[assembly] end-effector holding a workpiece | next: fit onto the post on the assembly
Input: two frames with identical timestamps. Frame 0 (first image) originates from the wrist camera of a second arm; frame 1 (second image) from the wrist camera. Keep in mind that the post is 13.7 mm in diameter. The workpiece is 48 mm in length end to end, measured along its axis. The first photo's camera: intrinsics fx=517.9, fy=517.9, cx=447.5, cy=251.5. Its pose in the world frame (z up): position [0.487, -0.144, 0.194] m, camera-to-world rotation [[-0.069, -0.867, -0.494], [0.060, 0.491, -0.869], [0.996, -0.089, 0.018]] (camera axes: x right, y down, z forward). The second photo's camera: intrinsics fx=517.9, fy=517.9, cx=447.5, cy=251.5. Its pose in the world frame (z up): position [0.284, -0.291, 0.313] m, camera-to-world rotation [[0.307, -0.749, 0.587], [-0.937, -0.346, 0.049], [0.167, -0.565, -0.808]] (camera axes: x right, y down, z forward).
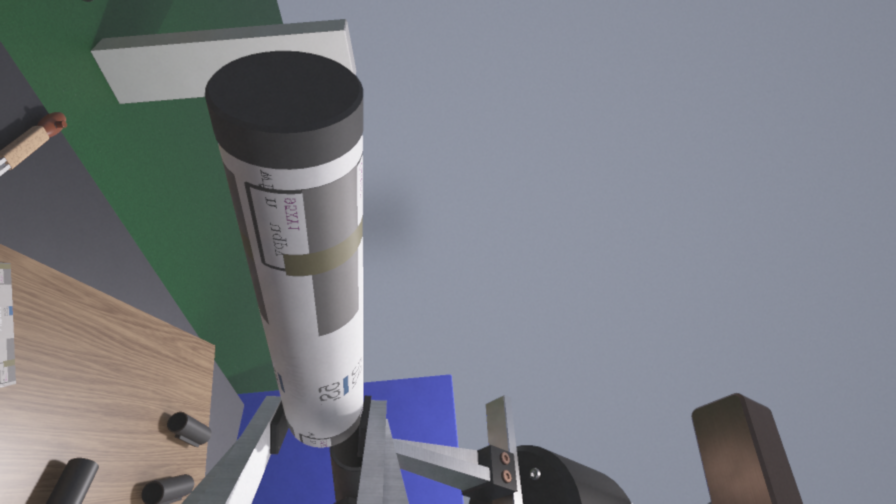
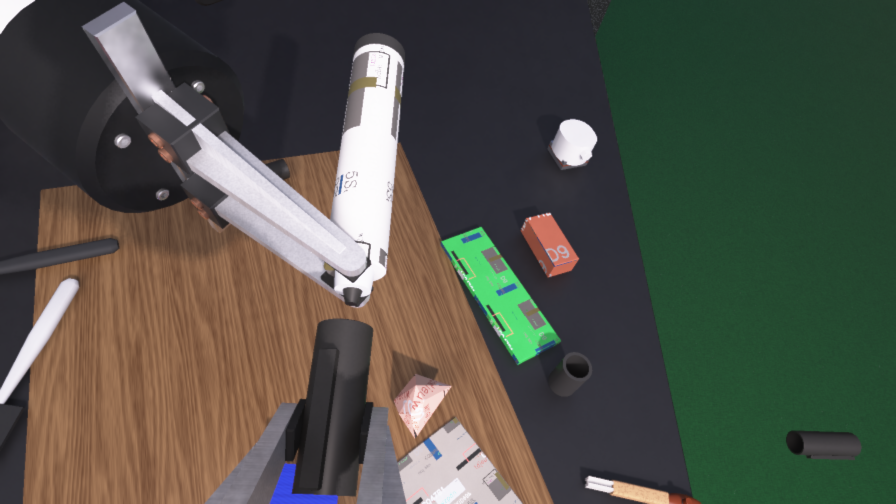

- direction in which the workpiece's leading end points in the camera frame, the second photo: [0.04, -0.90, 0.43]
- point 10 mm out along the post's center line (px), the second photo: x=347, y=332
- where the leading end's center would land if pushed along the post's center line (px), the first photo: x=356, y=430
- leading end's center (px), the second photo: x=345, y=327
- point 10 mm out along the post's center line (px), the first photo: x=329, y=442
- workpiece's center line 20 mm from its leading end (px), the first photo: x=357, y=468
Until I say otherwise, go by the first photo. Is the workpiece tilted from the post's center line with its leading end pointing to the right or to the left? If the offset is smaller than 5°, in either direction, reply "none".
none
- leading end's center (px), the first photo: x=356, y=444
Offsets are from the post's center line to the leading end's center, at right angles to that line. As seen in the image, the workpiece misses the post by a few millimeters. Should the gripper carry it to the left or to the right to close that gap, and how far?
To the left, 9 mm
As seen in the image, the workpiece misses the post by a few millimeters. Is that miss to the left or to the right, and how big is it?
To the right, 9 mm
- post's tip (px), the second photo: x=351, y=304
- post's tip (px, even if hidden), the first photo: x=327, y=429
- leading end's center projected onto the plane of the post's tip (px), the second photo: x=349, y=294
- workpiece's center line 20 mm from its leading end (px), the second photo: x=337, y=391
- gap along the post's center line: 11 mm
